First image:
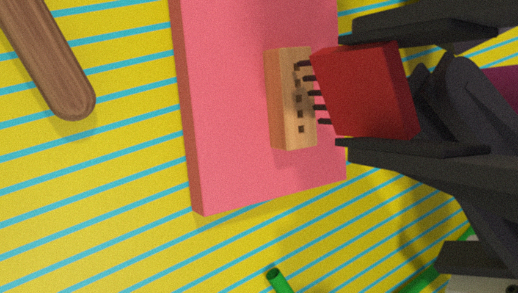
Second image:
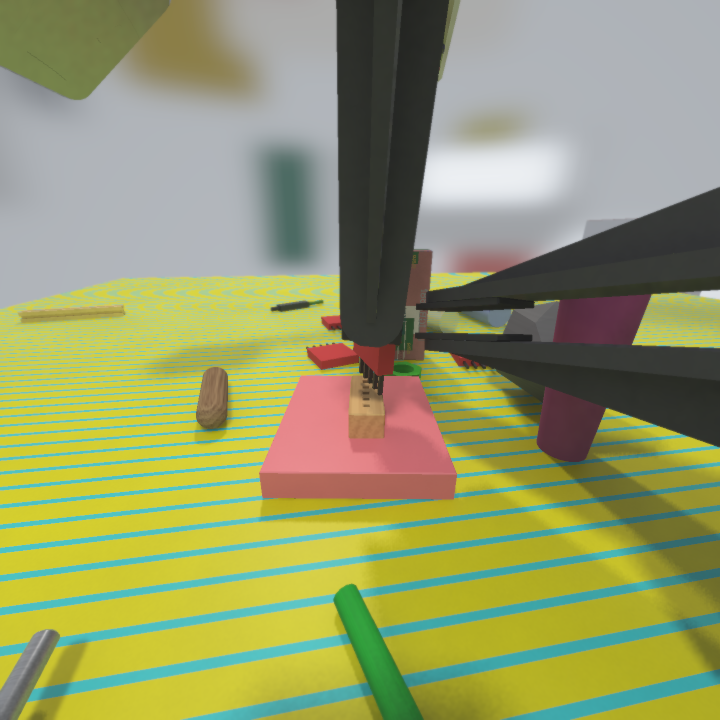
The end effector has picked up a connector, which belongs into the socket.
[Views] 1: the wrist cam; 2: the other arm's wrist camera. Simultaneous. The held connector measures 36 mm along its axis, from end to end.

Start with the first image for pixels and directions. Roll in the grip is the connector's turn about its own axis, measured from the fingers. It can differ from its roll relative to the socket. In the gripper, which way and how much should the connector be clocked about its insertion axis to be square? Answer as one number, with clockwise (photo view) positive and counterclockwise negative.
27°
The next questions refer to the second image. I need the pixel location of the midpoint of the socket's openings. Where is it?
(366, 392)
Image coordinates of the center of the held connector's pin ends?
(369, 382)
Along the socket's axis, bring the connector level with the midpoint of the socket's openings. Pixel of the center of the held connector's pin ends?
(369, 390)
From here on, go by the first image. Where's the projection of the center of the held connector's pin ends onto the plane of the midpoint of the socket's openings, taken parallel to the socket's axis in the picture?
(302, 93)
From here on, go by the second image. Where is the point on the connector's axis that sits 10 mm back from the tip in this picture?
(371, 359)
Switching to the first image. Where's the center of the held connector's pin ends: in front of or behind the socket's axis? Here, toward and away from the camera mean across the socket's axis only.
Behind
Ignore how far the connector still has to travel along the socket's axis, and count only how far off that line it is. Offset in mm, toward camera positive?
-1.3 mm
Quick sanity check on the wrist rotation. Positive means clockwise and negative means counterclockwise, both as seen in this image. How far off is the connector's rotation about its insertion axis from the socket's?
-20°
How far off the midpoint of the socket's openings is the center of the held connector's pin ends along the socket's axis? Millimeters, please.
3.5 mm
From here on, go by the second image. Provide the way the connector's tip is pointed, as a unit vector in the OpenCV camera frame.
[-0.05, 0.93, 0.37]
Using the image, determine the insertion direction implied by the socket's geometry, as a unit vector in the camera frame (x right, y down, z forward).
[0.00, 0.93, 0.37]
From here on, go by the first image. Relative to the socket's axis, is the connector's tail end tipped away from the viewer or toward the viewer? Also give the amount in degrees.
3 degrees away
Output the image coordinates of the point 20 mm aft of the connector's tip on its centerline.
(355, 92)
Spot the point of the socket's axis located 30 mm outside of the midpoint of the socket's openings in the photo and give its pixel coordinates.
(366, 98)
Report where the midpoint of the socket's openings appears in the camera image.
(299, 98)
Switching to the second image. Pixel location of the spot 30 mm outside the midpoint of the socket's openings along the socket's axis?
(367, 318)
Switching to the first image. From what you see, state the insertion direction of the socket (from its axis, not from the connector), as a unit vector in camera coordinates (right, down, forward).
[-0.53, -0.09, 0.84]
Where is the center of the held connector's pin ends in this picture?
(309, 93)
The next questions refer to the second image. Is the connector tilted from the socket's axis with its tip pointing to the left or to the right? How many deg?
3 degrees left
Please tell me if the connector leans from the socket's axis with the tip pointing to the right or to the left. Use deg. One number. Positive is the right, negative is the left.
-3
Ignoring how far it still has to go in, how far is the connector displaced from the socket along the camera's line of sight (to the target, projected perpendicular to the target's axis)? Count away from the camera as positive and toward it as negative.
+1.7 mm
